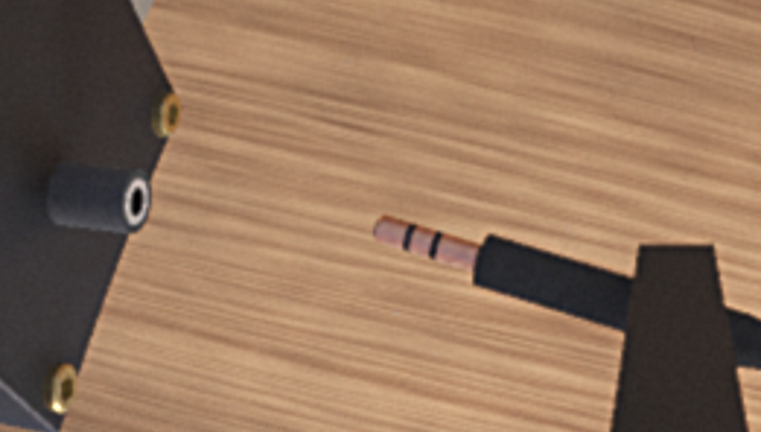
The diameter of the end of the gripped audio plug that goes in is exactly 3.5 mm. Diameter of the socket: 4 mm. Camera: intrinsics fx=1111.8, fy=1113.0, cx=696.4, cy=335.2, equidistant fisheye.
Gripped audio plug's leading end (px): [377, 226]
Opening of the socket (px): [136, 201]
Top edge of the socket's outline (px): [138, 186]
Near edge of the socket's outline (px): [129, 200]
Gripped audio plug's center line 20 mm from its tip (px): [528, 273]
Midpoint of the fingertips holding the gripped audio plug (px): [676, 284]
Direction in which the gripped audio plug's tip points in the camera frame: [-0.95, -0.30, 0.00]
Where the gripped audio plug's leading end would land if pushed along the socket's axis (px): [132, 197]
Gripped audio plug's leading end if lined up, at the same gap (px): [379, 231]
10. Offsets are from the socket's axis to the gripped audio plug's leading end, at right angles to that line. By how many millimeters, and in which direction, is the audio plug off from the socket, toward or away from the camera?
1 mm toward the camera
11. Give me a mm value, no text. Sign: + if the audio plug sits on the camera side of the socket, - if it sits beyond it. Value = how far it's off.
1
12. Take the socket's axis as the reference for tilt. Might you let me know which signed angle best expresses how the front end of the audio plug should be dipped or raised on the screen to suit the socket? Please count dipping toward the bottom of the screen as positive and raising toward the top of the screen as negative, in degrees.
+9°
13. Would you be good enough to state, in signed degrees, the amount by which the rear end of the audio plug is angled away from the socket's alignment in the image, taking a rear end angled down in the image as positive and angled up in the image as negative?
+9°
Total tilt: 9 deg
